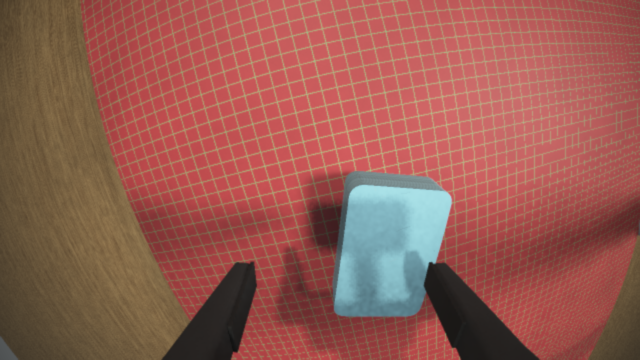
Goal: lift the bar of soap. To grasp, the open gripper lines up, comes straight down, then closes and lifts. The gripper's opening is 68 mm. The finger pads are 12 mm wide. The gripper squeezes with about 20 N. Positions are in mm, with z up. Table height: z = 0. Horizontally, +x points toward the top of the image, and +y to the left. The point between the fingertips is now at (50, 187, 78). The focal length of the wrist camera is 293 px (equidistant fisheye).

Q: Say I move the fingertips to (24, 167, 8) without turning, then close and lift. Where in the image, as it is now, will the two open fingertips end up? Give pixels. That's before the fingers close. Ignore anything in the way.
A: (312, 243) and (415, 243)

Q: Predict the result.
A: A finger hits the bar of soap on the way in.

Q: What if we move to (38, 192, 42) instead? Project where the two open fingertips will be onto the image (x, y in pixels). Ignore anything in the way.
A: (263, 252) and (393, 253)

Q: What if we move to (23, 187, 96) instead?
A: (256, 352) and (425, 350)
